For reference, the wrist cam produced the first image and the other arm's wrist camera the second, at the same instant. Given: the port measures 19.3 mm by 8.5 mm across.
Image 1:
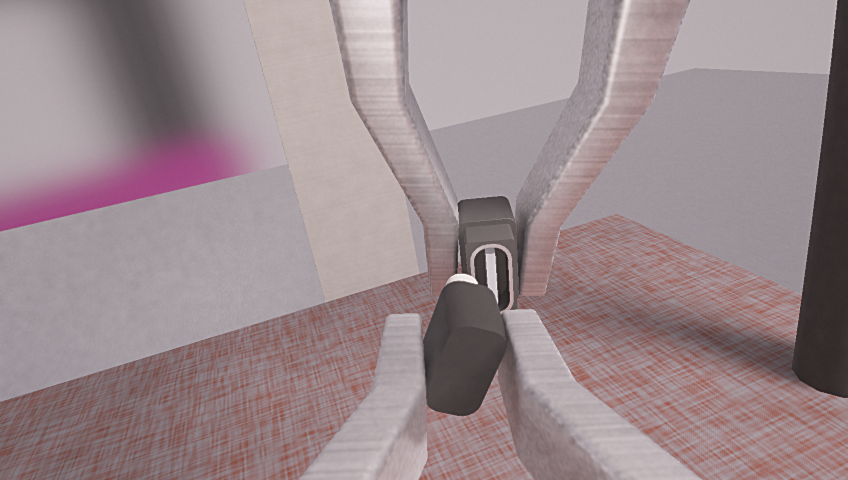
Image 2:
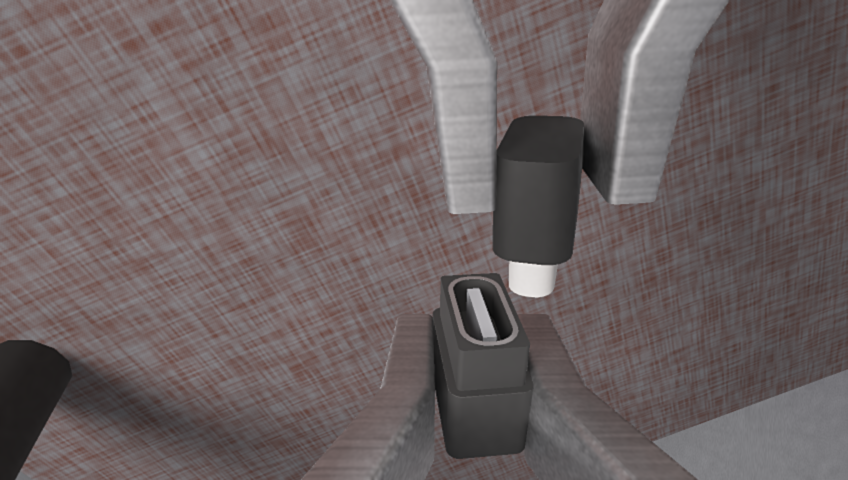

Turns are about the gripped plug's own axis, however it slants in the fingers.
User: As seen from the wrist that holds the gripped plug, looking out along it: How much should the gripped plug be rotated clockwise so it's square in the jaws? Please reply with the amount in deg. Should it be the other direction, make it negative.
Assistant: -18

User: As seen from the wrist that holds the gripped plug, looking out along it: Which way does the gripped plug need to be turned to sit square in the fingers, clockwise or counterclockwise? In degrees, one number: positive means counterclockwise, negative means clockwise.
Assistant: 18

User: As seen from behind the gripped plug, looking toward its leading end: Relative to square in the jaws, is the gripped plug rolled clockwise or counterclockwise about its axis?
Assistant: Clockwise
